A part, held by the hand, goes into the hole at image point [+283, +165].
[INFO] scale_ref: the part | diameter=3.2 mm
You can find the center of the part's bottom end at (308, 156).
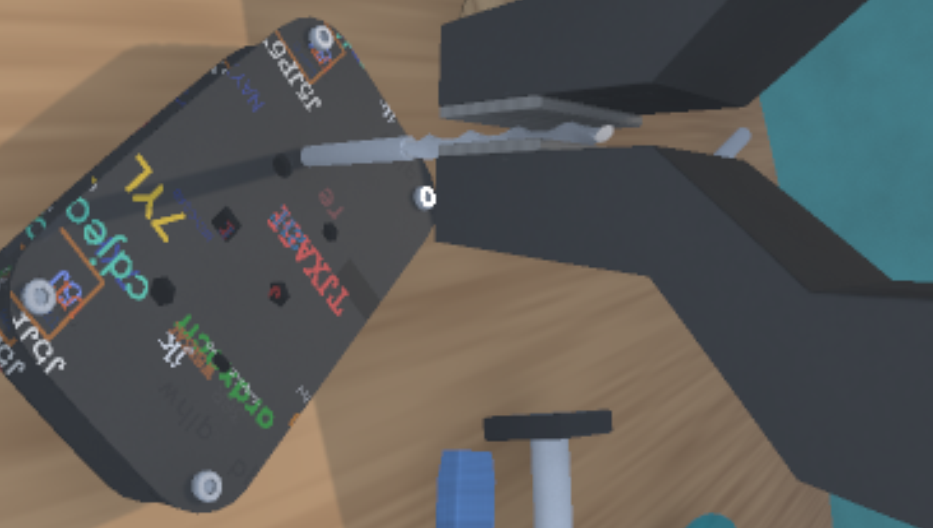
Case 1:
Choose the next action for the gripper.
Tilt the part's rear end 7° up in the image and 13° away from the camera, pivoting on its leading end. Move the part 5.0 mm toward the camera. Then guide it straight in.
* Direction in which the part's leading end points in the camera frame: [-0.66, 0.01, 0.75]
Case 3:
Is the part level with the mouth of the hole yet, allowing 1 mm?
Yes
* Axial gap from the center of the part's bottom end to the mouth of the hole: 0.5 mm
